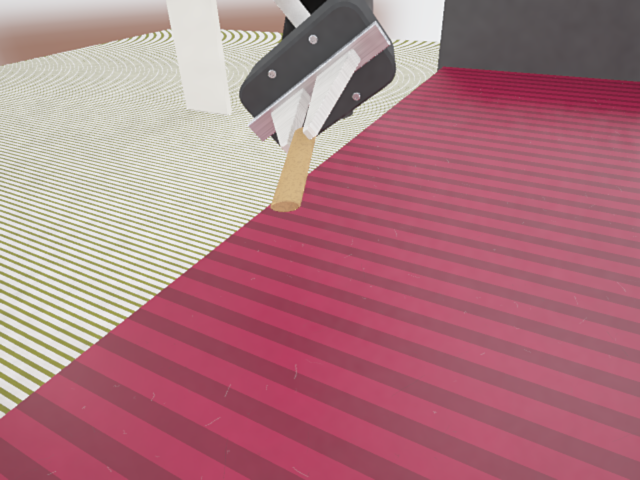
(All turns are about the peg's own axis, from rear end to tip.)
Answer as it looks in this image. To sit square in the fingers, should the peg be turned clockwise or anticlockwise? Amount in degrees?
Anticlockwise, 30.3°
